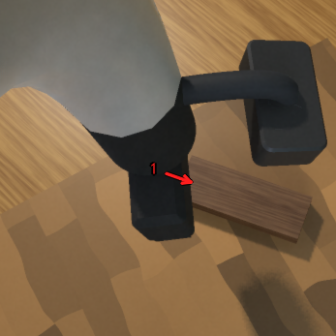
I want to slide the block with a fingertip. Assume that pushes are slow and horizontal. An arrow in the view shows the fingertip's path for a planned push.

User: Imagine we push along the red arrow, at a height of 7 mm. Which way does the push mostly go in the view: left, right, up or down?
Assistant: right

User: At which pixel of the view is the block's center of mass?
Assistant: (244, 199)

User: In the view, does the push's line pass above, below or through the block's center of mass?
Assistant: Through it

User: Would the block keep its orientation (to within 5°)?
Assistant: Yes
